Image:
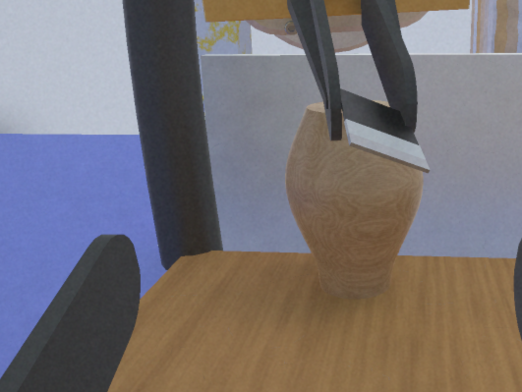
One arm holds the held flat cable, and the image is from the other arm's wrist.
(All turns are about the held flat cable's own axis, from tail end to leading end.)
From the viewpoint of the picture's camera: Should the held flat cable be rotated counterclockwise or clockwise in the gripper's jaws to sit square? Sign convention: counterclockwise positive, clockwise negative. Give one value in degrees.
26.0
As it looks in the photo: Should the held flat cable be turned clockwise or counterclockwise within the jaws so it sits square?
counterclockwise
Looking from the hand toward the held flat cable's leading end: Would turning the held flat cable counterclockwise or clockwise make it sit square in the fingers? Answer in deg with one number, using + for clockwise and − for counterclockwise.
26.0
